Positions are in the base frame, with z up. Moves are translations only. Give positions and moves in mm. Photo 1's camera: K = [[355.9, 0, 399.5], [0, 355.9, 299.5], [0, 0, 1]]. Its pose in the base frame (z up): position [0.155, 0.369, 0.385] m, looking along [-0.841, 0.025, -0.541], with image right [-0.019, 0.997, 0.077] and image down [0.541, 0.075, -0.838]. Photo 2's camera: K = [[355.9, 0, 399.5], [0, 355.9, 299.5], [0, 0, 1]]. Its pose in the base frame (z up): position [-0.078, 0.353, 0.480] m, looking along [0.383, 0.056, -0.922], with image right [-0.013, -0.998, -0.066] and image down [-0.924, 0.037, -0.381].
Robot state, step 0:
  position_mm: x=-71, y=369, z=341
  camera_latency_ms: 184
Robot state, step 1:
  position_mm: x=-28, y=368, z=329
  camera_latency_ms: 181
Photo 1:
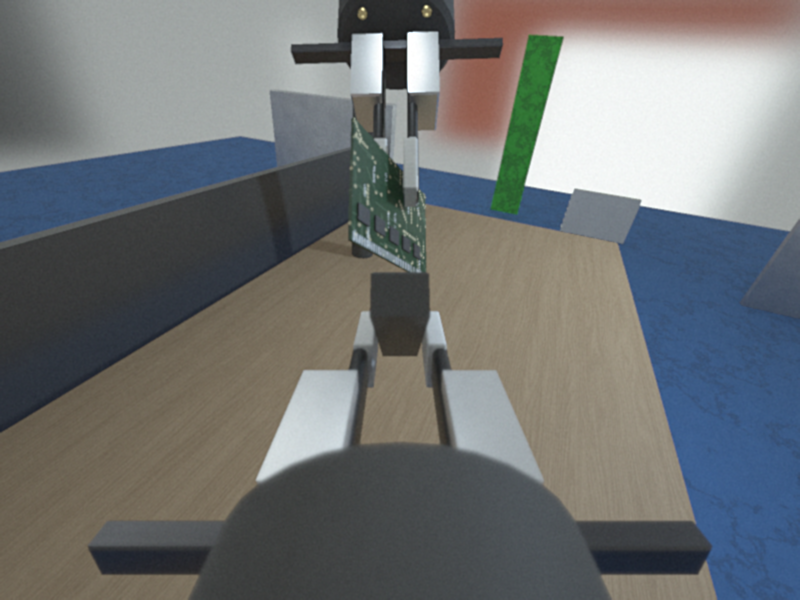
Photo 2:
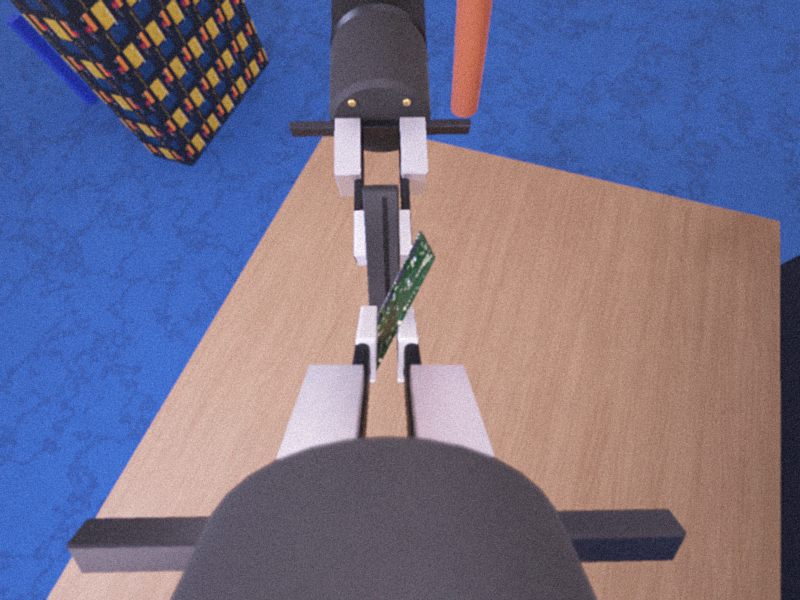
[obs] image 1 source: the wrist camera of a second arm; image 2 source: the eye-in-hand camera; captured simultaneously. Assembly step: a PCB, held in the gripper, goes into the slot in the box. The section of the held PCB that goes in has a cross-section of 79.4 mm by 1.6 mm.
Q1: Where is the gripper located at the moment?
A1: x=-28, y=368, z=329
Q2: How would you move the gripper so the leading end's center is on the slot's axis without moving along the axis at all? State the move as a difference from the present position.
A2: x=5, y=0, z=6
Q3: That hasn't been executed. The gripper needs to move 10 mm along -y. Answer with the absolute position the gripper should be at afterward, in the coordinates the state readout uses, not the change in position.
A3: x=-28, y=358, z=329
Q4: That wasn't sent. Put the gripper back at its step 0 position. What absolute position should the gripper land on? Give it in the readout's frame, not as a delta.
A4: x=-71, y=369, z=341
